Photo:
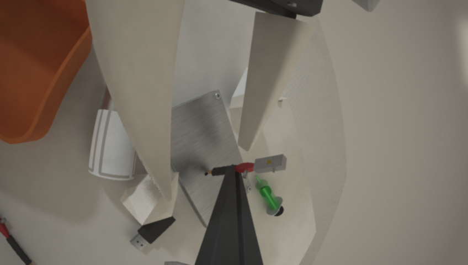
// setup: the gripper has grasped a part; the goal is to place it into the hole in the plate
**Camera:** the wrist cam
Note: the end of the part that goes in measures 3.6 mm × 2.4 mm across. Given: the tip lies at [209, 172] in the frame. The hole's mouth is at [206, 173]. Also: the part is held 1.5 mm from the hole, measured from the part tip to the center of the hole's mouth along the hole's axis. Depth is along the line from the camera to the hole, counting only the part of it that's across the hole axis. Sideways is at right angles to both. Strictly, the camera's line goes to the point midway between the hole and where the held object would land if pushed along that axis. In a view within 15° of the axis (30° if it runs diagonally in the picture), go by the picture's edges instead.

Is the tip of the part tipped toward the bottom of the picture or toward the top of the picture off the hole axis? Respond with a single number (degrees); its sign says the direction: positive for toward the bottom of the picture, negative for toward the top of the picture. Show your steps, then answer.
Tip at [209, 172]
50 mm back along its center line: [253, 166]
If it were straight, that would be at [251, 182]
The difference has a component of 16.3 px toward the top of the picture
At about 1.34 px/mm, that's 16.3 / 1.34 = 12.2 mm
Its back end leans asin(12.2 / 50) = 14° that way, so its tip points toward the bottom of the picture
So: 14
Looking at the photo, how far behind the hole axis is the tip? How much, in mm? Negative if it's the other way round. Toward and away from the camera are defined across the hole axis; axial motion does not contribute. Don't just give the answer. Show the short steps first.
Tip at [209, 172], hole at [206, 173]
Gap along the axis ≈ 1.5 mm
Pushed straight in, it lands at [208, 172]
Its miss has a component of 1.7 px away from the viewer
Scale that way ≈ 0.84 px/mm
Offset = 1.7 / 0.84 = 2.0 mm
So: 2.0
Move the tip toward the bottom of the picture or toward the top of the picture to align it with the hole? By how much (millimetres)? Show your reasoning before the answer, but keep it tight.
Tip at [209, 172], hole at [206, 173]
Gap along the axis ≈ 1.5 mm
Pushed straight in, it lands at [208, 172]
Its miss has a component of 2.5 px toward the top of the picture
Scale that way ≈ 1.06 px/mm
Offset = 2.5 / 1.06 = 2.4 mm
So: down, 2.4 mm
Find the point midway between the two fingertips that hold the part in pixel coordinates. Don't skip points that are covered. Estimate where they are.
[234, 167]
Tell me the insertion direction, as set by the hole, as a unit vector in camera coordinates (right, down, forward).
[-0.70, -0.01, 0.71]
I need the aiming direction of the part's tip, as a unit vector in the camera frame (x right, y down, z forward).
[-0.74, 0.22, 0.64]
